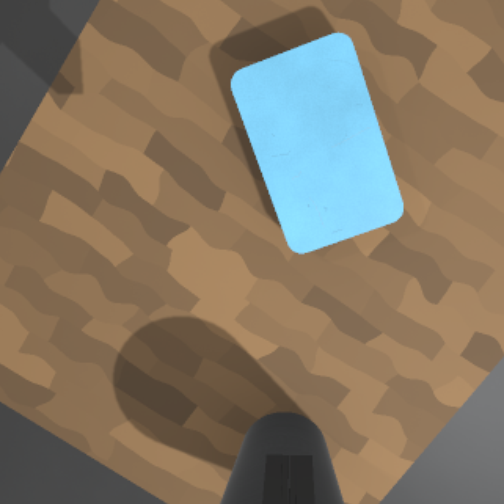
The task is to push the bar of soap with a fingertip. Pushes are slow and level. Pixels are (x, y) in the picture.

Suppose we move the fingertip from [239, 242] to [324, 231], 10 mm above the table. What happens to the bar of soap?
It slides, and turns counterclockwise by about 25° (seen from above).
